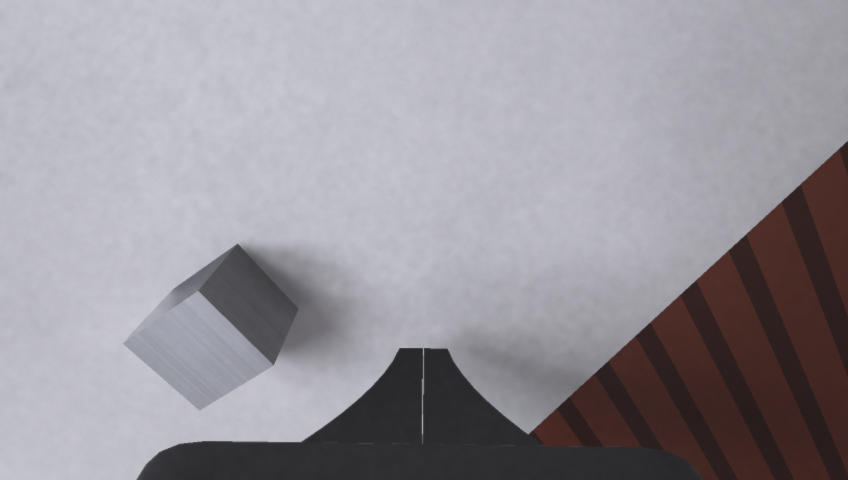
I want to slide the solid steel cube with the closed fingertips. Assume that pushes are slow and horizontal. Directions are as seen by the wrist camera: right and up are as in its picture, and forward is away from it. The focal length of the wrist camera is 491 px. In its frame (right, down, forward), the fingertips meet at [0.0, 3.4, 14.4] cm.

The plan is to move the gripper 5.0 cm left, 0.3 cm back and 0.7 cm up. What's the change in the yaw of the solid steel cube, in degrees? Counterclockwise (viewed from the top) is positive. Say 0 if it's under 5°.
0

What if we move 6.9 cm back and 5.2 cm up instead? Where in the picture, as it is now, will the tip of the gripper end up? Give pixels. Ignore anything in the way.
[422, 125]

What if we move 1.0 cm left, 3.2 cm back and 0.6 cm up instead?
[378, 364]
